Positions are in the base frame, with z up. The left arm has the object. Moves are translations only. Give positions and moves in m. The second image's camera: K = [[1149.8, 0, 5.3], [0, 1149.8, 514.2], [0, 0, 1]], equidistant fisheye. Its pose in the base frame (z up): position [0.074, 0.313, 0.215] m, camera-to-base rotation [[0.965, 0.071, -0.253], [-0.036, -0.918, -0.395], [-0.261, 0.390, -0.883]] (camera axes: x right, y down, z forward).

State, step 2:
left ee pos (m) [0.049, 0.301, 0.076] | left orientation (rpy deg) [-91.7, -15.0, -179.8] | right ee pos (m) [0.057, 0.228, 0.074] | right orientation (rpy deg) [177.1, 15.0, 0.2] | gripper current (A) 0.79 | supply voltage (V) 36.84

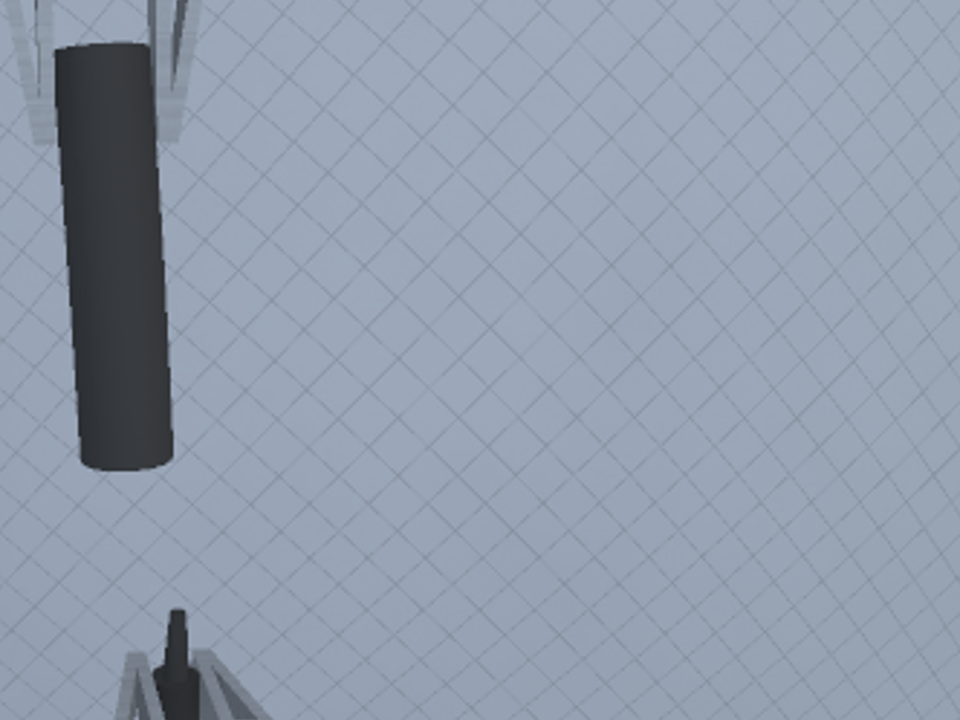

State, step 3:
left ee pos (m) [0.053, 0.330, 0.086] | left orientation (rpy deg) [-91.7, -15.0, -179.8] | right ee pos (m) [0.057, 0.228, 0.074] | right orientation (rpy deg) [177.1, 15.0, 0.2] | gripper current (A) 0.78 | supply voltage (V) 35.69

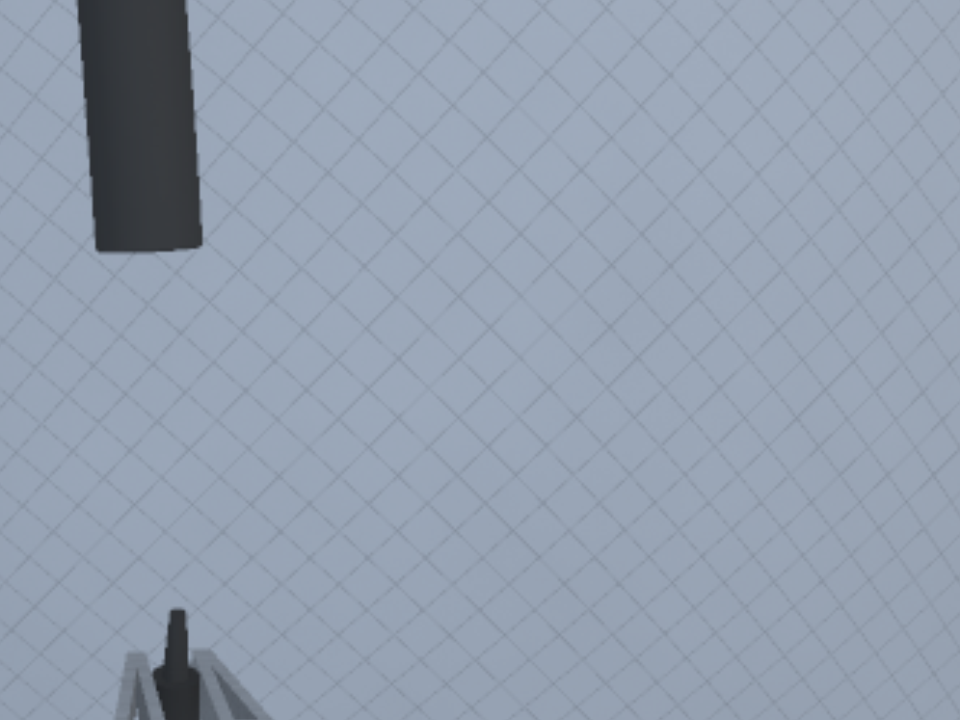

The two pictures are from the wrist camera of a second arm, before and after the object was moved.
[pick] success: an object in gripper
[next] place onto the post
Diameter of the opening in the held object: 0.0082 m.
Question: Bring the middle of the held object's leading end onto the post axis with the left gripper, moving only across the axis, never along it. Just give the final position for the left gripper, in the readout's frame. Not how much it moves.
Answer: [0.056, 0.330, 0.077]
